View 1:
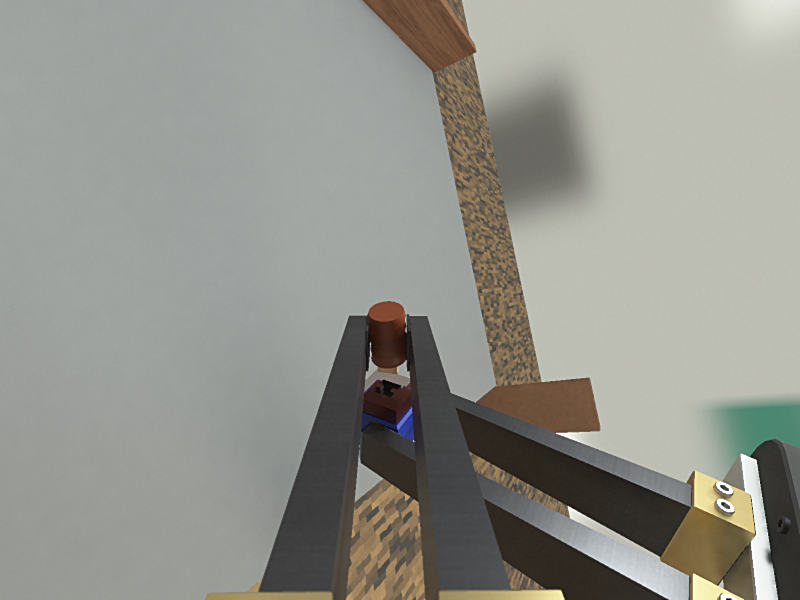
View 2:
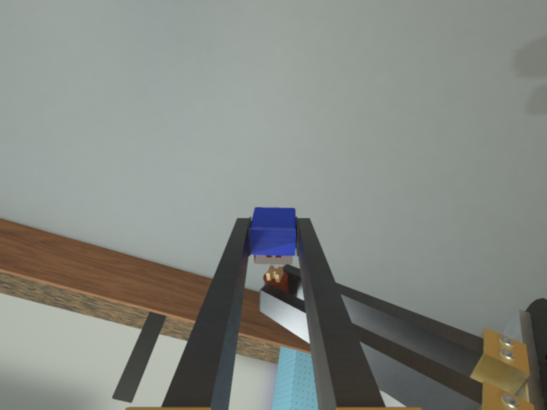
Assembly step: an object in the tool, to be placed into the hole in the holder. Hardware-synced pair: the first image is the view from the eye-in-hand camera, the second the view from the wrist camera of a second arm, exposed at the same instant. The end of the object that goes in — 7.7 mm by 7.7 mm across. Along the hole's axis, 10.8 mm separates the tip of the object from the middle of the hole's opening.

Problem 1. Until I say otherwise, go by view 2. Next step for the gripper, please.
Tilt the object's rear end 6° left, pivoting on its leading end. Turn it 16° clockwise, as seen from its rear end. Move the object 2.0 mm to the far side. Then slide it straight in.
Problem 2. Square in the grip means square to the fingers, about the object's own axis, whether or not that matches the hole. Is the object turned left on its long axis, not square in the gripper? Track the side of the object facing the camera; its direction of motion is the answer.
No
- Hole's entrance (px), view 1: (386,387)
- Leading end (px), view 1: (390,367)
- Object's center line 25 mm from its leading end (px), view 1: (386,312)
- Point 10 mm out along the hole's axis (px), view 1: (386,367)
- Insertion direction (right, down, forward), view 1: [0.00, 0.90, 0.43]
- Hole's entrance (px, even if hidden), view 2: (274,252)
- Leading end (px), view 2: (274,269)
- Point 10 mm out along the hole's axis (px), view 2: (274,266)
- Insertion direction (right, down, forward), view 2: [-0.01, -0.89, -0.46]
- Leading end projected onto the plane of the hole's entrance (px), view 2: (274,255)
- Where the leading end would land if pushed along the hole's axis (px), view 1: (390,389)
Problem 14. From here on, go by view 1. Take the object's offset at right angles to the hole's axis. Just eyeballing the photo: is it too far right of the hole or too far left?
It's too far right.
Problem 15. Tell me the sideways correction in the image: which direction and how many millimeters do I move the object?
Left, 1.6 mm
